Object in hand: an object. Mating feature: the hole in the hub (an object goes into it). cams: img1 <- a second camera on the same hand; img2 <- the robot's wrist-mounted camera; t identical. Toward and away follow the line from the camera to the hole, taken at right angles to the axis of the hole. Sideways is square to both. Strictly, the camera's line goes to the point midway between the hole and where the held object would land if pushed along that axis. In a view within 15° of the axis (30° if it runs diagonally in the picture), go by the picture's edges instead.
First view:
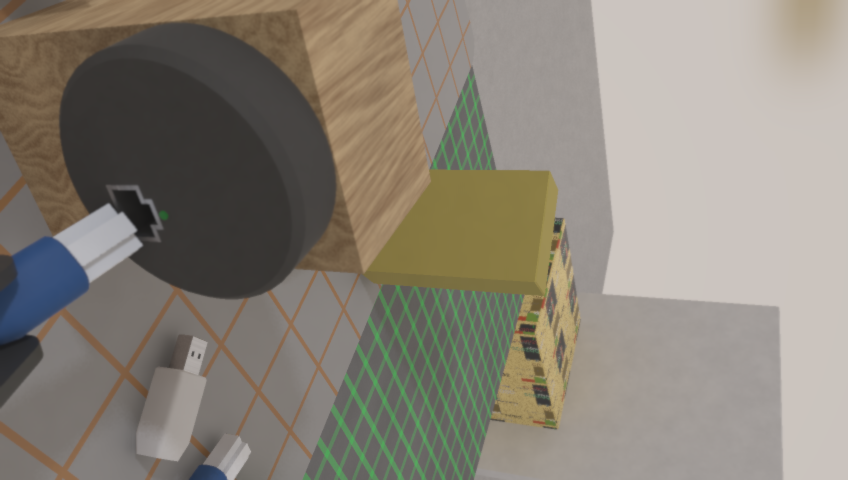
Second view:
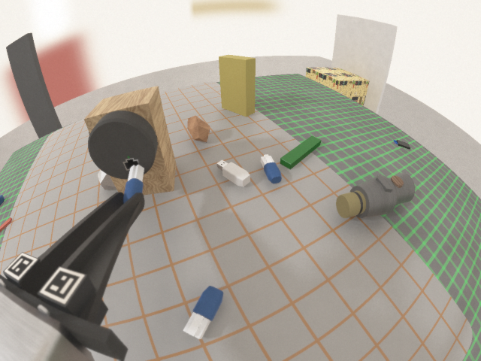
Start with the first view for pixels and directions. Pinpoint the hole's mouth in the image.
[133, 213]
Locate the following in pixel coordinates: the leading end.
[121, 229]
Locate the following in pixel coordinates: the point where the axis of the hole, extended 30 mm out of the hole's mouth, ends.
[29, 293]
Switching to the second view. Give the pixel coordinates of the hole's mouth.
[132, 165]
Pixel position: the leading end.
[137, 169]
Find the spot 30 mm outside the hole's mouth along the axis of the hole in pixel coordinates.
[123, 190]
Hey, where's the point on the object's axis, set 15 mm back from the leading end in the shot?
[134, 183]
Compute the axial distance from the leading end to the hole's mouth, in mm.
1
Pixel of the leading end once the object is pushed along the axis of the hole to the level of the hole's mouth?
[137, 168]
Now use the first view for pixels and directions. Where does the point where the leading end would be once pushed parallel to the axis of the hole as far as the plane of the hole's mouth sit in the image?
[124, 226]
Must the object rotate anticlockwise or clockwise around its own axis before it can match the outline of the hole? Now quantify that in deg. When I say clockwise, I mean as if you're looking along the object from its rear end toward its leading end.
30 degrees clockwise
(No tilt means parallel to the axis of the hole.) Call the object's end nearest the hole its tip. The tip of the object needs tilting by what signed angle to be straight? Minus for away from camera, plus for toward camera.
-8°
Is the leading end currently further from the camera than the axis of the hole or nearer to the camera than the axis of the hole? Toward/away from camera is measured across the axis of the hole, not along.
further
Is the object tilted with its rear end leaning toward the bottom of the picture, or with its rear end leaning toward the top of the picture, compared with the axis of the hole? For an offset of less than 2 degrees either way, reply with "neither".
up
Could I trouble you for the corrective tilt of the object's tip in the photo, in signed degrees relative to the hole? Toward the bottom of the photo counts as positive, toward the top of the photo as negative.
-4°
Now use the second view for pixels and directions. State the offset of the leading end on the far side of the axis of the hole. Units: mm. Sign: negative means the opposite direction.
2
